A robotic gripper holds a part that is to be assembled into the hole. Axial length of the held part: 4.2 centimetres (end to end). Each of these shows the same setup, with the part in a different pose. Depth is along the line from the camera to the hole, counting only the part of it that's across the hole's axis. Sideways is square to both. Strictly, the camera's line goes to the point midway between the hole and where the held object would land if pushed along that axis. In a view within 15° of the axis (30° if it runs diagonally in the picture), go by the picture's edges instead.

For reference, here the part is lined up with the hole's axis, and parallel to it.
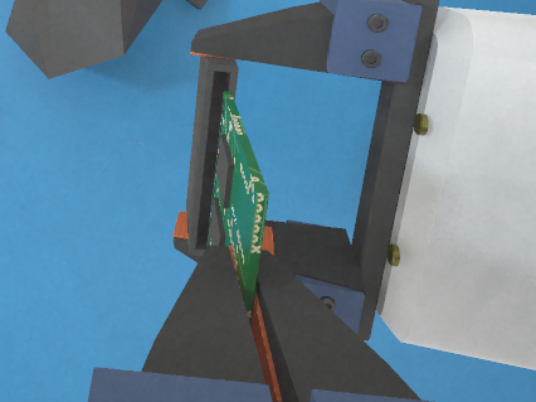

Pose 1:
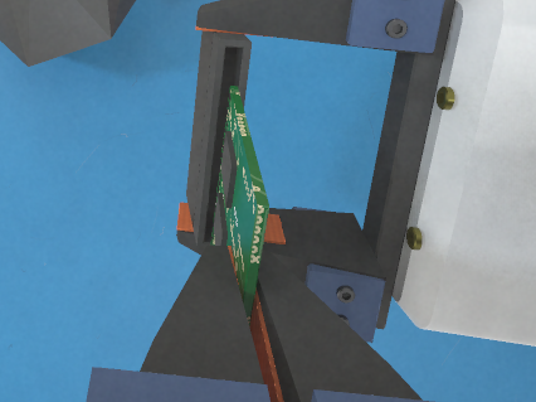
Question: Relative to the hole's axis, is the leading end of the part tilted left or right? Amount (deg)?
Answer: Right, 7 degrees
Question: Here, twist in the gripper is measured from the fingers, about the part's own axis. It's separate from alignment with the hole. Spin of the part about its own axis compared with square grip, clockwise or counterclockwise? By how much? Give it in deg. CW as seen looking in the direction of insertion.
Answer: 0 degrees
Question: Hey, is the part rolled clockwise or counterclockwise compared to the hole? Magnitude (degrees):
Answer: 0 degrees
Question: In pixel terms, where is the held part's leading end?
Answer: x=221, y=180
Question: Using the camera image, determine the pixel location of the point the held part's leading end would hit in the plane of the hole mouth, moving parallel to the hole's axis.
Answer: x=219, y=174

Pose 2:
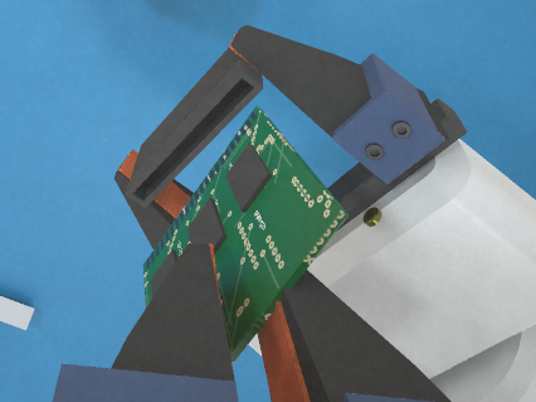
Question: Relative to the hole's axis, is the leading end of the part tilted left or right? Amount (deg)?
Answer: Left, 12 degrees
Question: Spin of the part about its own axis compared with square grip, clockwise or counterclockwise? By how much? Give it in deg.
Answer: Clockwise, 29 degrees
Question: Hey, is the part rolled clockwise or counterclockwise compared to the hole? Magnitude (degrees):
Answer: Counterclockwise, 3 degrees
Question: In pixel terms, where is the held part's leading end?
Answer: x=200, y=189
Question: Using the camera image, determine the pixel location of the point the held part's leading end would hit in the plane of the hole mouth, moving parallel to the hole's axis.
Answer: x=206, y=141

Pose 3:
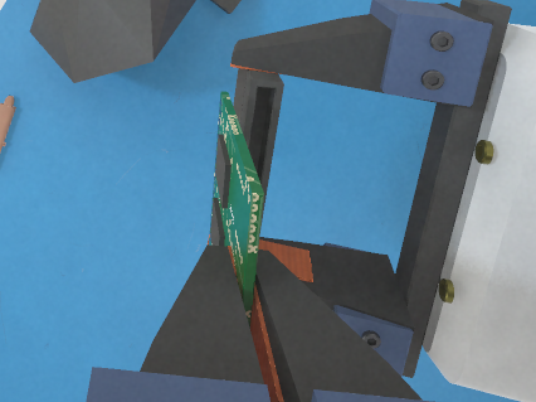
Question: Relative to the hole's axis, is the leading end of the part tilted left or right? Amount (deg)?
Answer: Left, 2 degrees
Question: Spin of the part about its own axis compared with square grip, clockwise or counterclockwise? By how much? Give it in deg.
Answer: Counterclockwise, 2 degrees
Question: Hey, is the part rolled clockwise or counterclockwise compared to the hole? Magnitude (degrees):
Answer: Counterclockwise, 3 degrees
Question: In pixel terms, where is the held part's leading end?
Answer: x=216, y=187
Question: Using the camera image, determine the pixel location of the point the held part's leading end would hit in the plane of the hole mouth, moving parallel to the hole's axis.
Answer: x=215, y=179

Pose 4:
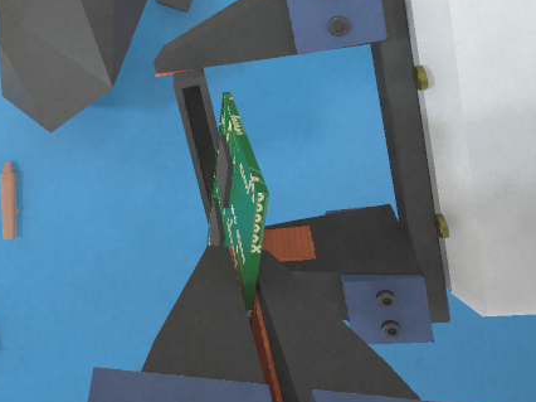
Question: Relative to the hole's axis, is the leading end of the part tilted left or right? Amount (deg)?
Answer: 0 degrees
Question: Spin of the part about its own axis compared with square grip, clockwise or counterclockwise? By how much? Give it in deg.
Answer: 0 degrees
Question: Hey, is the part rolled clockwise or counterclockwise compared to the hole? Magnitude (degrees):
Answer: Clockwise, 18 degrees
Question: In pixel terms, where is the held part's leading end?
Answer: x=215, y=188
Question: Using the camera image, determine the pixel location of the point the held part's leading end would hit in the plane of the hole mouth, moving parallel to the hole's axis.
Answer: x=215, y=187

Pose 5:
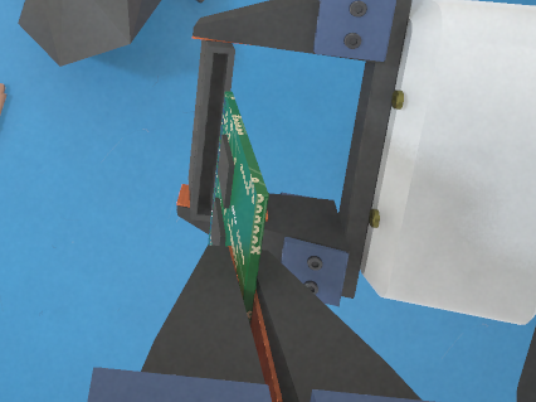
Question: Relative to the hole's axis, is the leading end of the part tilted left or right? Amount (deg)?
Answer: 0 degrees
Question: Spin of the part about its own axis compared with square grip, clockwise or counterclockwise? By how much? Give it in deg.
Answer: 0 degrees
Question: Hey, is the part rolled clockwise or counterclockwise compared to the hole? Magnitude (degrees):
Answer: 0 degrees
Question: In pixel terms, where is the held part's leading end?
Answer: x=217, y=187
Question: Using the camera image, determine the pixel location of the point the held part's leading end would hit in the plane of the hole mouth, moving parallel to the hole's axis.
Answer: x=209, y=140

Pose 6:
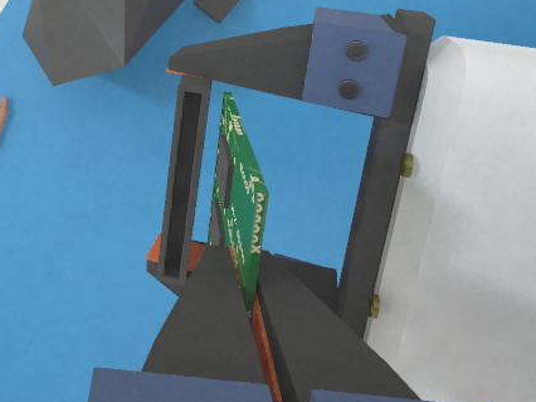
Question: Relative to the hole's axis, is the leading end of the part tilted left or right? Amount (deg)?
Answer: Left, 7 degrees
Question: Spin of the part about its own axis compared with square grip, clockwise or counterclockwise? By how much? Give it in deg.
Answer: 0 degrees
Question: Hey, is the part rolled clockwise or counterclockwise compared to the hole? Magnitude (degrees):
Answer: Counterclockwise, 1 degree
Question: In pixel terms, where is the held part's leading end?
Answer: x=216, y=187
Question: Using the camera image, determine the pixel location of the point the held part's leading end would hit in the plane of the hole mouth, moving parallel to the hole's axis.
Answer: x=217, y=180

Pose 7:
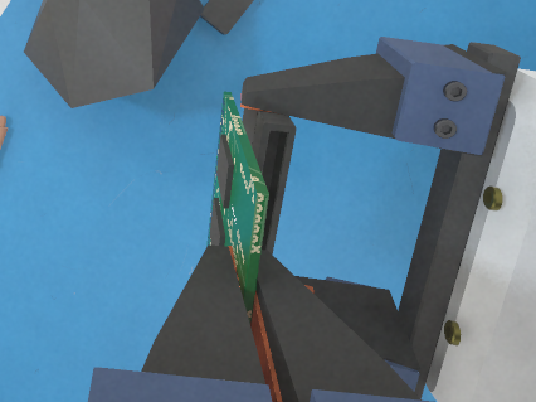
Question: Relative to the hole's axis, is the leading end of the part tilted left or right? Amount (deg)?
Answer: 0 degrees
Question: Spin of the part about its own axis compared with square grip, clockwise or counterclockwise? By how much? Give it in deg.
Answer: 0 degrees
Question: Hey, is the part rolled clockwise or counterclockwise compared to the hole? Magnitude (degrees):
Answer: Counterclockwise, 2 degrees
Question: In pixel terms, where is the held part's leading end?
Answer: x=216, y=187
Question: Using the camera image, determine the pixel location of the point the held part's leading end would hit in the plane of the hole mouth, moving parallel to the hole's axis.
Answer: x=216, y=186
